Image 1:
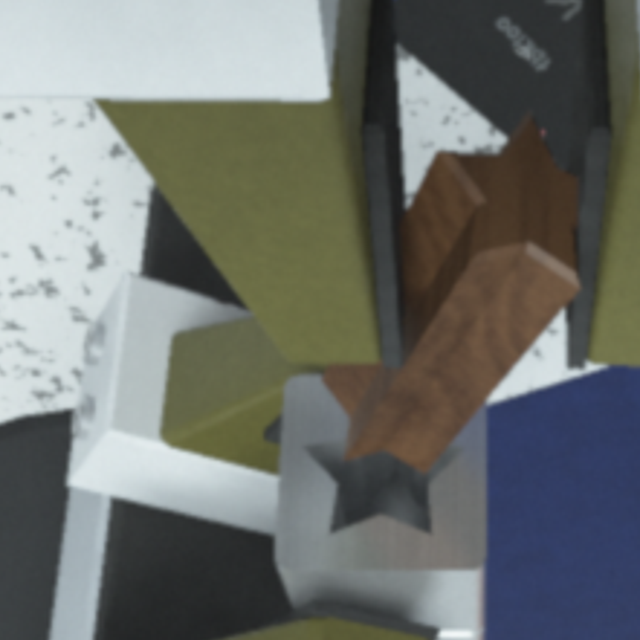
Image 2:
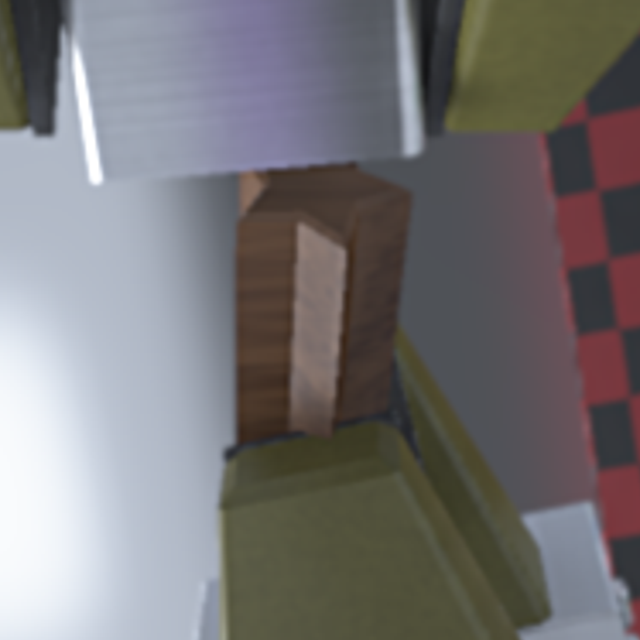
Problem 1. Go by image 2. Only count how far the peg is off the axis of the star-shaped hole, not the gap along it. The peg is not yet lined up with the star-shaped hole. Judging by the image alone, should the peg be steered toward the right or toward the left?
Toward the left

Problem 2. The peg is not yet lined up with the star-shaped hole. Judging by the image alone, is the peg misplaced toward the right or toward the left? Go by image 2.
Toward the right

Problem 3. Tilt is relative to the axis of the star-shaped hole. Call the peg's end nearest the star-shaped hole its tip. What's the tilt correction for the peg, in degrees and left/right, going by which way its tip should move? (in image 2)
6° left

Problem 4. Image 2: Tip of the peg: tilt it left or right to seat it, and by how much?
Left by 6°

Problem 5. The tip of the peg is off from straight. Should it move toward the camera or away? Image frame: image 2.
away
